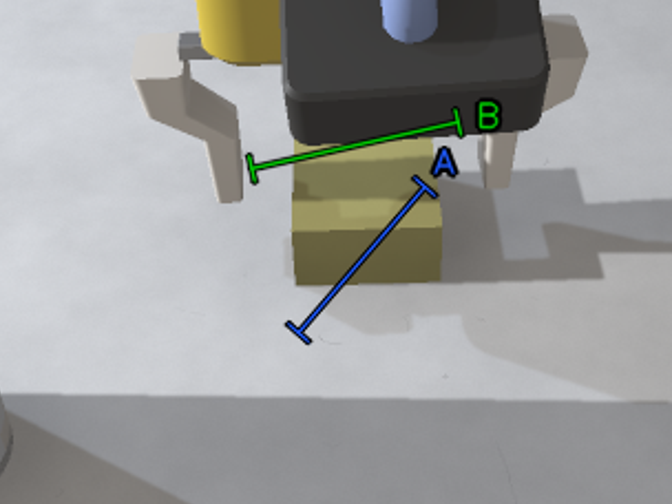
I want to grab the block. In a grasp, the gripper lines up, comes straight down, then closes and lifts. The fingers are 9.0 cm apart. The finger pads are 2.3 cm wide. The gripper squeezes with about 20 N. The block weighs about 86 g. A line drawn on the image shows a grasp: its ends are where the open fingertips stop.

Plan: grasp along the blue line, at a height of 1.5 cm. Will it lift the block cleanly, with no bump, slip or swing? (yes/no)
no
